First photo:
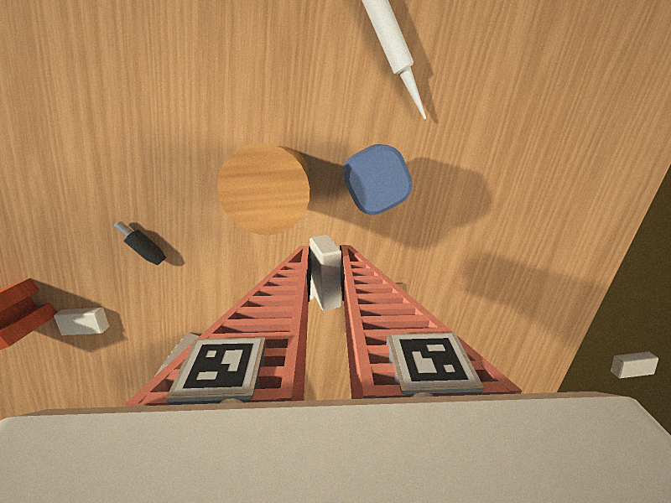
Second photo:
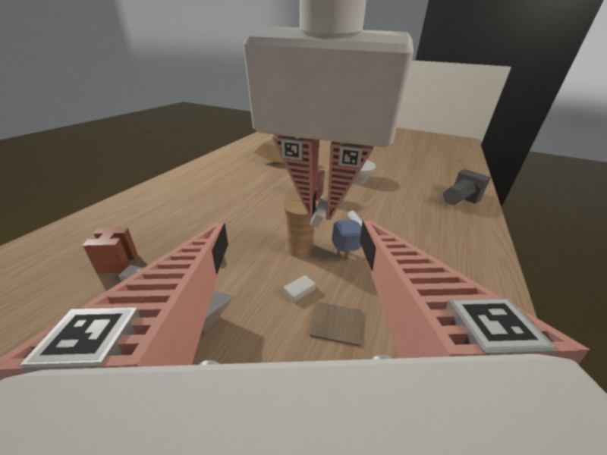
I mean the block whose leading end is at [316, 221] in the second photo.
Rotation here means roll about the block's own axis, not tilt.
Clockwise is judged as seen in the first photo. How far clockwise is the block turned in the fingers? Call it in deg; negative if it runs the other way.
-18.6
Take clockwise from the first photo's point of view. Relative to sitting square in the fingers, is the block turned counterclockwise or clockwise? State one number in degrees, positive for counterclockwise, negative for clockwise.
18.6
